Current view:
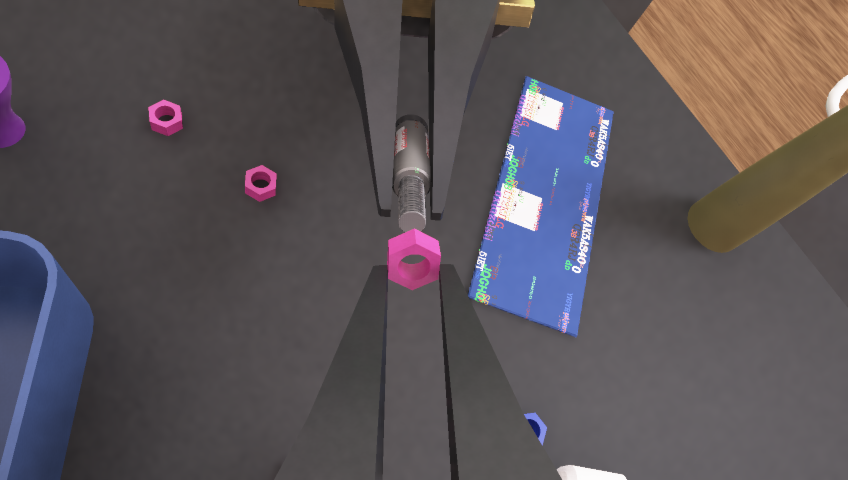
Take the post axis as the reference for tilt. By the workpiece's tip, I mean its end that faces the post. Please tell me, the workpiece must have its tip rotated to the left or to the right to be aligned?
To the right.
